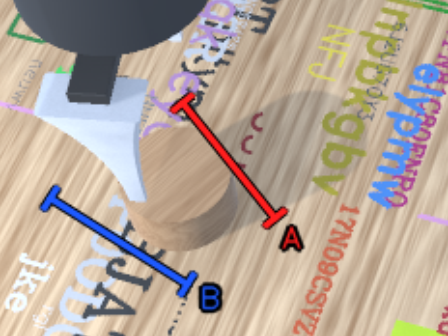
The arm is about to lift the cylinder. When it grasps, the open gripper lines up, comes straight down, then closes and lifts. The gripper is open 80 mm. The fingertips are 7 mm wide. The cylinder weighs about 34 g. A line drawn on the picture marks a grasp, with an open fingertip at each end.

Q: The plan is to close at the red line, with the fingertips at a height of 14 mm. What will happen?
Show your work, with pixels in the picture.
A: Open fingertips: (182, 102) and (275, 218)
Way in: clear.
The fingers overlap it by 14 mm from their tips.
They meet a corner or a slope.
That's too steep for friction to hold.
Answer: It slips out as the fingers close.
